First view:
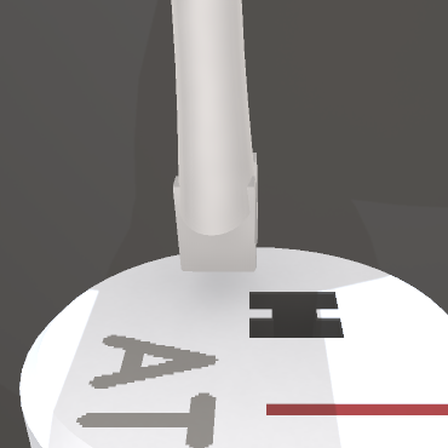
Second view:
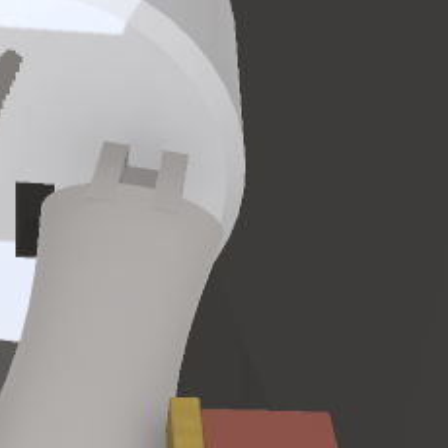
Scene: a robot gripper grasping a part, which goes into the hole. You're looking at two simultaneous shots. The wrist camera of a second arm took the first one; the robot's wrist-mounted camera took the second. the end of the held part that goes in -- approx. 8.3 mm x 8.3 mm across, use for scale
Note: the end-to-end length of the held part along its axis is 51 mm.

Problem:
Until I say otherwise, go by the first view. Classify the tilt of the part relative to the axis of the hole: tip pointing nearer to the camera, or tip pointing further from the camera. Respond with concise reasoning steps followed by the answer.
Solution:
Tip at (221, 253)
20 mm back along its center line: (211, 75)
If it were straight, that would be at (216, 69)
The difference has a component of 4.7 px nearer to the camera
At about 2.35 px/mm, that's 4.7 / 2.35 = 2.0 mm
Its rear end leans asin(2.0 / 20) = 6° that way, so its tip points further from the camera
So: Further
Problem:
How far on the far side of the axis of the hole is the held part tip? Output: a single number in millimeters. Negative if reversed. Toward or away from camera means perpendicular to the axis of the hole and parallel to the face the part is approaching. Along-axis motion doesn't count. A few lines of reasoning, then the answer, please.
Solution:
The first view: tip at (221, 253), hole at (294, 313)
The second view: tip at (142, 181), hole at (61, 223)
Let g be the gap along the axis, d the offset away from the first view's camera, and s the offset to the right in the first view
s ≈ -8.3 mm
In the first view it looks 6.7 mm out along the axis: 0.86 g + 0.51 d + 0.03 s = 6.7
In the second view it looks 7.2 mm across the axis (right is positive): 1.0 d + 0.09 s = 7.2
Solving: g = 3.4 mm, d = 7.9 mm
So: +7.9
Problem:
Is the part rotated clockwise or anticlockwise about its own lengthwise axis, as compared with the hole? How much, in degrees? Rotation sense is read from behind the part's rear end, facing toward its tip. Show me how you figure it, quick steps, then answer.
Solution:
Across its tip, its midline runs from (187, 252) to (255, 253)
Matched to the hole, that would run from (187, 253) to (255, 252)
So it's rolled about 2° clockwise
So: 2 degrees clockwise
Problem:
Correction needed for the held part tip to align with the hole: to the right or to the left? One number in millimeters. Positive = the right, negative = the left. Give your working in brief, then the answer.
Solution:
Tip at (221, 253), hole at (294, 313)
Gap along the axis ≈ 3.4 mm
Pushed straight in, it lands at (221, 278)
Its miss has a component of 72.5 px to the left
Scale that way ≈ 8.78 px/mm
Offset = 72.5 / 8.78 = 8.3 mm
So: +8.3
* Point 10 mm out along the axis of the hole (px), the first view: (297, 228)
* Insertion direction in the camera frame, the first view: [0.00, 0.82, 0.57]
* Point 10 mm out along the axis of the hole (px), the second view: (52, 282)
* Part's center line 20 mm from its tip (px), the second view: (111, 305)
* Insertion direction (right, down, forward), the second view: [0.08, -0.60, 0.80]
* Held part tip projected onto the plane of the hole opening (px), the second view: (143, 163)
